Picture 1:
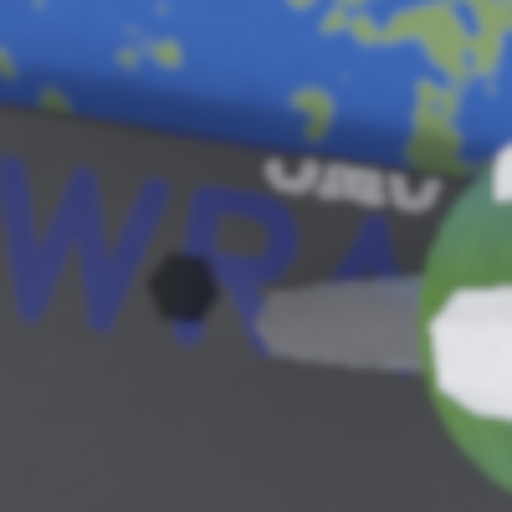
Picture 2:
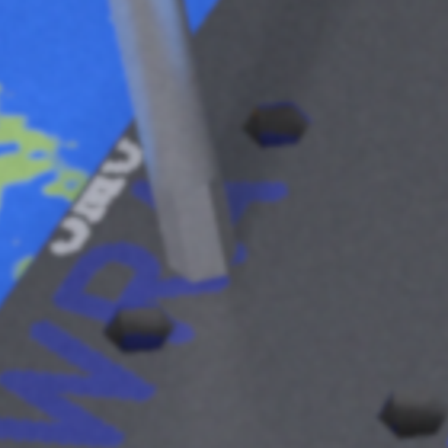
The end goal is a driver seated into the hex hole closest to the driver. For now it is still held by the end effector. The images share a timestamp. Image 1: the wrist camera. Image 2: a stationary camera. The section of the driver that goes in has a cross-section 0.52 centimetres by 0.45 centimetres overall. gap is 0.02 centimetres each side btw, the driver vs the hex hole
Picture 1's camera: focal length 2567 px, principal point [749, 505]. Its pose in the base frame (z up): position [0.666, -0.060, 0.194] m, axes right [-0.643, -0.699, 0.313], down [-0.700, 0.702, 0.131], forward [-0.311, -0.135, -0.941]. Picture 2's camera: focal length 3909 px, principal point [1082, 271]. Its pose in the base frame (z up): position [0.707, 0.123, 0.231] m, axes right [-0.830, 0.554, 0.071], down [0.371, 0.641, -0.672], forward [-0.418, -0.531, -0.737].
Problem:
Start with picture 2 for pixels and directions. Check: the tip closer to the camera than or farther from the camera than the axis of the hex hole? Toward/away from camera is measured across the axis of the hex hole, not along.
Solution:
Farther

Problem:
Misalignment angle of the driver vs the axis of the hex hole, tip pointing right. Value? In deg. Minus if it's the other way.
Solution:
+3.0

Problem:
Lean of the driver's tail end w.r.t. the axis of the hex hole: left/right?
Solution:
Left

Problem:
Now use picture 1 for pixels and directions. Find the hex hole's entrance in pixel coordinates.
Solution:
[185, 287]

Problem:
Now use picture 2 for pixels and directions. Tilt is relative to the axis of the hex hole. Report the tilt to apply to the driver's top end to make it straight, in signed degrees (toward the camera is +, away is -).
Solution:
+2.2°

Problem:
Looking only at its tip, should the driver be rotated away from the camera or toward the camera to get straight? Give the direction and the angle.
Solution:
Away from the camera, 2.2°

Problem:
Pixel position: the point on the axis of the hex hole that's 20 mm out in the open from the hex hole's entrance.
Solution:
[109, 141]

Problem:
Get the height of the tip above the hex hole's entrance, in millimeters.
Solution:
0.3

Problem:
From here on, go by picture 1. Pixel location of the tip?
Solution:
[289, 323]

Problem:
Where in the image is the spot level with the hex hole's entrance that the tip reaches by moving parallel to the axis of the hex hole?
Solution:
[288, 323]

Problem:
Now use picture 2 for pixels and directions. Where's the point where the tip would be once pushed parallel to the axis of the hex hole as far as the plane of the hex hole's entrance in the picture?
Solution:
[204, 263]

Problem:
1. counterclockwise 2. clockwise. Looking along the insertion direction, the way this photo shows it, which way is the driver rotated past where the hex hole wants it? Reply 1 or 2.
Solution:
1

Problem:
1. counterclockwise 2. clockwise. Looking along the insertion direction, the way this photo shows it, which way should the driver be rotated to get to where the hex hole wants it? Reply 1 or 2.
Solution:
2

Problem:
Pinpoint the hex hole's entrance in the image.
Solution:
[139, 328]

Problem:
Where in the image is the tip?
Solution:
[204, 261]

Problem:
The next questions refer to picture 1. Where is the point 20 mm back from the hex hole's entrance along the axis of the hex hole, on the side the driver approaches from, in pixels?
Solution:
[218, 303]

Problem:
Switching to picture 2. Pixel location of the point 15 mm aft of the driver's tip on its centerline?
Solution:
[172, 118]

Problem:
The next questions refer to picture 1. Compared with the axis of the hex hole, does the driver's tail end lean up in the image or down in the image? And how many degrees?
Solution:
3.6° up

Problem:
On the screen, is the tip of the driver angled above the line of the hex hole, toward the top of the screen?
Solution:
No
